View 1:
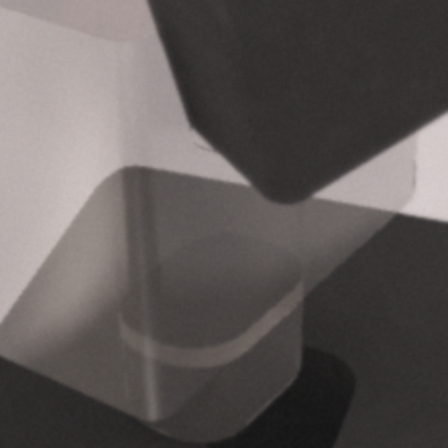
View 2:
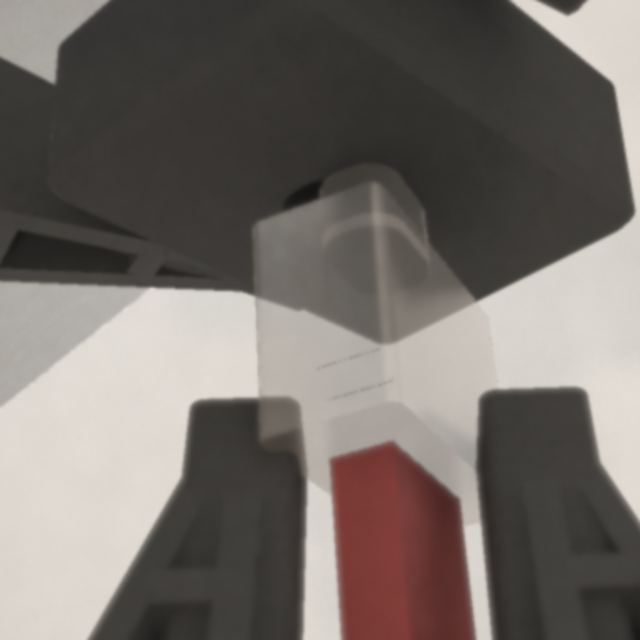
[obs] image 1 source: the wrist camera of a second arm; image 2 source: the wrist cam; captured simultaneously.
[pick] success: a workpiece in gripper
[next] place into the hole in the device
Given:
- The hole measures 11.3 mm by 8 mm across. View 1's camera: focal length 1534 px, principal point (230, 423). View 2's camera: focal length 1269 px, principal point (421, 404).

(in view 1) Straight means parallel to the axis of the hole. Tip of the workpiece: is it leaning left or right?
Right.

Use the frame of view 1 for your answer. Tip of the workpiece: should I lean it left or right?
Left.

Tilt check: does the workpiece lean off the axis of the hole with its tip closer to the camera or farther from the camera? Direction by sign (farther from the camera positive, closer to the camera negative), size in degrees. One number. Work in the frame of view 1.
0

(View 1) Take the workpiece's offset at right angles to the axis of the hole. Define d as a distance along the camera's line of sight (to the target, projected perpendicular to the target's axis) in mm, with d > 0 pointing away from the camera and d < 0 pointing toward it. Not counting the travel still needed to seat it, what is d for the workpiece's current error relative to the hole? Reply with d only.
1.1

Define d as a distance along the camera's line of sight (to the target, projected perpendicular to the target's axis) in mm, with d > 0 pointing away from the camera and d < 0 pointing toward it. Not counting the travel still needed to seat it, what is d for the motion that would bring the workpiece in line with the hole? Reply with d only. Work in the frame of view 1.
-1.1

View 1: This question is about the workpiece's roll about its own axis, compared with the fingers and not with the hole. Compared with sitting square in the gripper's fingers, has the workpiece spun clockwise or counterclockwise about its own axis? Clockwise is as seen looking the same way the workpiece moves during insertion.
Counterclockwise

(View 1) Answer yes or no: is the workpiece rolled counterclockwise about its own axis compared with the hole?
No

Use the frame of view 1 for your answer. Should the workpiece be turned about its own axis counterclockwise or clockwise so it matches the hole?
Counterclockwise
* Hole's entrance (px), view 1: (278, 403)
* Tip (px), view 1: (215, 384)
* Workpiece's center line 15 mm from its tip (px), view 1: (207, 159)
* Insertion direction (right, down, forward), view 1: [-0.02, 0.76, 0.65]
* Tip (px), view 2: (372, 199)
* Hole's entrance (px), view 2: (342, 213)
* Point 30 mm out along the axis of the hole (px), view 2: (355, 514)
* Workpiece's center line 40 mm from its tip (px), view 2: (410, 618)
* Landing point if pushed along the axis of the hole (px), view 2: (372, 196)
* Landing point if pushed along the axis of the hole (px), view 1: (215, 389)

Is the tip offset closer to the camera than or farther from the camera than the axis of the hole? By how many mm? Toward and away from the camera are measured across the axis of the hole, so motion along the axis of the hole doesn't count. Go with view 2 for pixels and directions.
Closer, 2.6 mm

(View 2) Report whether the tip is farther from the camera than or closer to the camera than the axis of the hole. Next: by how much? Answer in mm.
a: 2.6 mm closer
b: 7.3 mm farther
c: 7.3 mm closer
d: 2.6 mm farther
a

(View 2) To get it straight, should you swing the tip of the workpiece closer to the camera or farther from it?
closer

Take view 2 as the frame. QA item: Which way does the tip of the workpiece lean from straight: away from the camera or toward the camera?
The tip leans 2° away from the camera.
